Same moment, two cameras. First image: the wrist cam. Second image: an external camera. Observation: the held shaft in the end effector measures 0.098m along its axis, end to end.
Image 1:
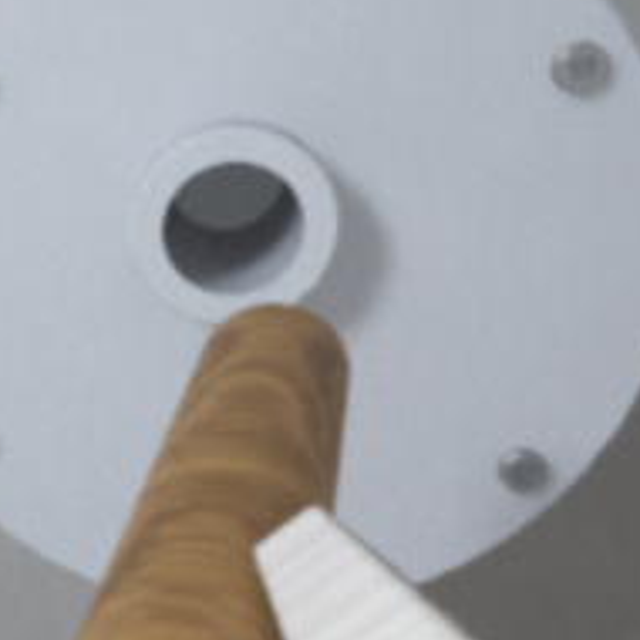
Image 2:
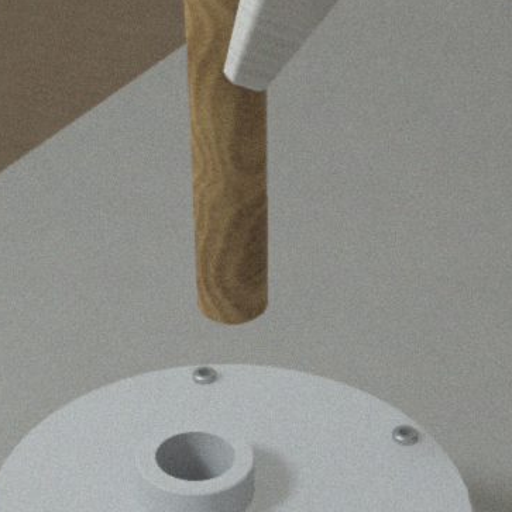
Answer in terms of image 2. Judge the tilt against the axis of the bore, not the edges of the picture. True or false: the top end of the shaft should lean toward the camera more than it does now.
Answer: False
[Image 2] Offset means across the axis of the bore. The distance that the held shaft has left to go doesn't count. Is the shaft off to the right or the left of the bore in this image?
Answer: The right
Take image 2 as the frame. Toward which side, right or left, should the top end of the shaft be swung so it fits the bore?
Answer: right
